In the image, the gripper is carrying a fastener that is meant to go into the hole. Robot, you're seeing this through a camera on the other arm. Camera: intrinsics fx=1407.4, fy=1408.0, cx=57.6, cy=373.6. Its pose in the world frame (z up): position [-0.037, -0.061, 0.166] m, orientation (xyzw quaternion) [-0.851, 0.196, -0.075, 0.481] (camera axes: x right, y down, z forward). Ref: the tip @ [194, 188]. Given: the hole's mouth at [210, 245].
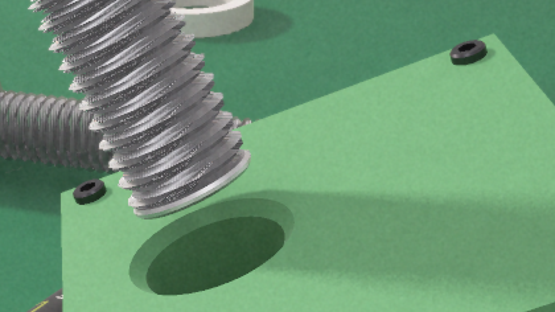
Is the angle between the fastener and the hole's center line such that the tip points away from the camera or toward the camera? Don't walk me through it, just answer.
toward
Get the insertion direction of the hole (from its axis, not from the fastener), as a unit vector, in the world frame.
[0.29, -0.13, -0.95]
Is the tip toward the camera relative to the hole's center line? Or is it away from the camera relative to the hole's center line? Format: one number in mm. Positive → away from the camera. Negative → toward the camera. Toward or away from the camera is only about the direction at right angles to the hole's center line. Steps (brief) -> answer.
Tip at [194, 188], hole at [210, 245]
Gap along the axis ≈ 5.9 mm
Pushed straight in, it lands at [206, 221]
Its miss has a component of 22.8 px away from the camera
Scale that way ≈ 3.0 px/mm
Offset = 22.8 / 3.0 = 7.6 mm
Answer: 7.6
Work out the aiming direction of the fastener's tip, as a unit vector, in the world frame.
[0.30, -0.33, -0.89]
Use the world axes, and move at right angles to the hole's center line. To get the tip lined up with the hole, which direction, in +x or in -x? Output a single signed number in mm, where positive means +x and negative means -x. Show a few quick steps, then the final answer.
Move right ≈ -0.7 mm, along [0.89, -0.32, 0.31]
Move away from the camera ≈ -7.6 mm, along [0.34, 0.94, -0.02]
x: -0.7 × 0.89 + -7.6 × 0.34 = -3.2 mm
Answer: -3.2
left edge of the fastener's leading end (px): [139, 215]
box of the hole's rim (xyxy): [141, 205, 280, 287]
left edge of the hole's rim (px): [142, 271]
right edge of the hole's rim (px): [279, 218]
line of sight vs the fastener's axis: 76°
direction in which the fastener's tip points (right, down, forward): [0.46, 0.83, 0.30]
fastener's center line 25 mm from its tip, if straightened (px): [136, 37]
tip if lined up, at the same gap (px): [197, 210]
